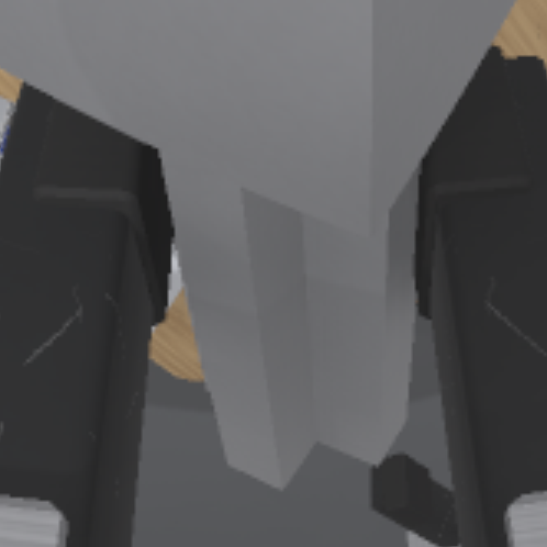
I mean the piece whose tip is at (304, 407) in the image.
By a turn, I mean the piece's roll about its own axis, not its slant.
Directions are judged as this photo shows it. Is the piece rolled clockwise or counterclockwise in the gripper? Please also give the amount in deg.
Clockwise, 30 degrees
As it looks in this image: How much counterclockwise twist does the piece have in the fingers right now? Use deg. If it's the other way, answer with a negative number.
-30
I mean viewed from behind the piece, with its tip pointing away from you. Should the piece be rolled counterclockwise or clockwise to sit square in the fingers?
Counterclockwise
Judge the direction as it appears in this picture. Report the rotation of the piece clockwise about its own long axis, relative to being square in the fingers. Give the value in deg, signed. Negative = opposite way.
30
